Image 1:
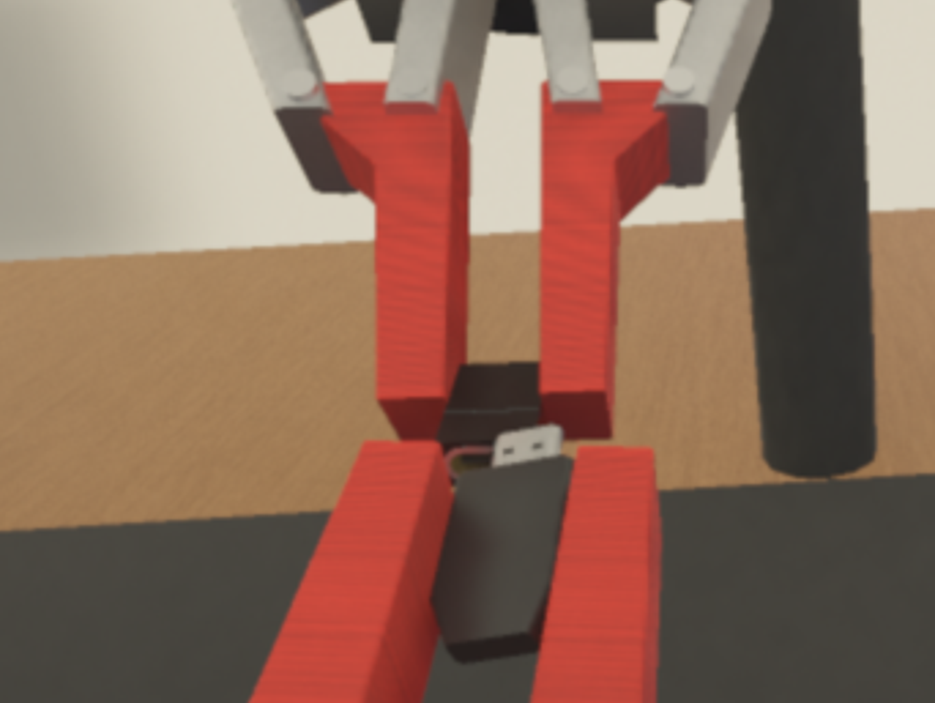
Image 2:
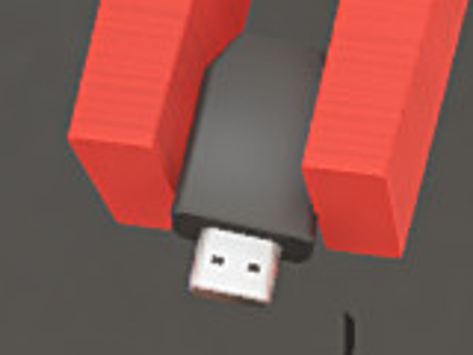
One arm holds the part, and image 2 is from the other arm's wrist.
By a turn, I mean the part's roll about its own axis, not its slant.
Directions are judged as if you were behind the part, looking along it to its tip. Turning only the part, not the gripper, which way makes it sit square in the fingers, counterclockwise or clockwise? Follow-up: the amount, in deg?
14.3 degrees clockwise

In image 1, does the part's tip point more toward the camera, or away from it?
away

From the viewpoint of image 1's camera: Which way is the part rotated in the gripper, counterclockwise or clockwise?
counterclockwise
